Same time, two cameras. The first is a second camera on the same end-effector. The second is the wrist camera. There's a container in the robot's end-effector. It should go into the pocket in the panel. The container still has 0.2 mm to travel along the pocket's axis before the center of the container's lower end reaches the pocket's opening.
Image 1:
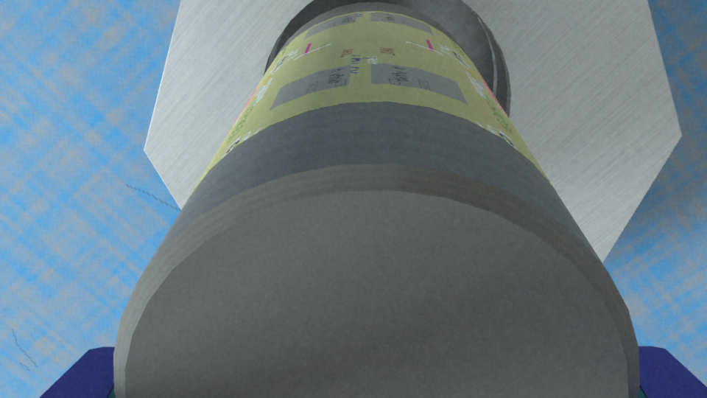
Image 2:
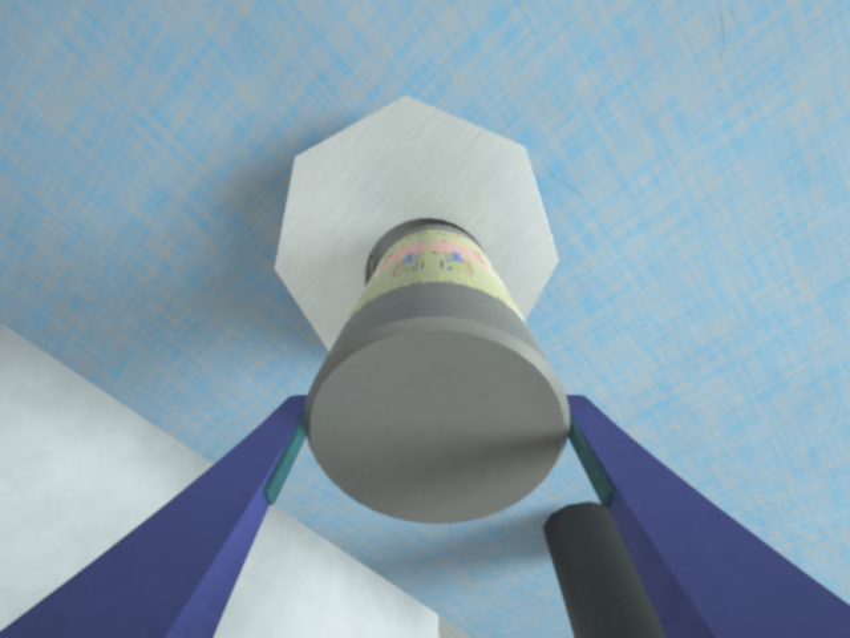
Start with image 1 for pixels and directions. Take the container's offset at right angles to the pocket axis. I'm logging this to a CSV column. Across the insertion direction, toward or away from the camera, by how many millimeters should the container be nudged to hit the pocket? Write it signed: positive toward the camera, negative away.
1.3
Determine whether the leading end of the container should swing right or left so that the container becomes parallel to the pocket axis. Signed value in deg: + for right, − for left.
0
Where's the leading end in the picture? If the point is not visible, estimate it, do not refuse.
(371, 113)
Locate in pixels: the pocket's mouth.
(385, 108)
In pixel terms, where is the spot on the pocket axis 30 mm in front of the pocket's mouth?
(388, 144)
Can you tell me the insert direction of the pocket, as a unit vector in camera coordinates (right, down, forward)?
[0.02, -0.42, 0.91]
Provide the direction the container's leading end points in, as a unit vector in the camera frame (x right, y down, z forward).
[0.02, -0.42, 0.91]
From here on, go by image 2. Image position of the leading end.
(434, 280)
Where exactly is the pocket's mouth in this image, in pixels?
(427, 283)
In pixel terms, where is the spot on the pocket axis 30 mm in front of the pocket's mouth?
(426, 303)
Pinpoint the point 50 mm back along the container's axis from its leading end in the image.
(434, 318)
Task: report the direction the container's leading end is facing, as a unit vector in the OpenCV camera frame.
[0.02, -0.42, 0.91]
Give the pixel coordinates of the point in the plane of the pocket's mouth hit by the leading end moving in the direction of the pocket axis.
(434, 280)
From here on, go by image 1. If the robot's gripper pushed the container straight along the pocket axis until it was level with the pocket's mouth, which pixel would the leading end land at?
(371, 113)
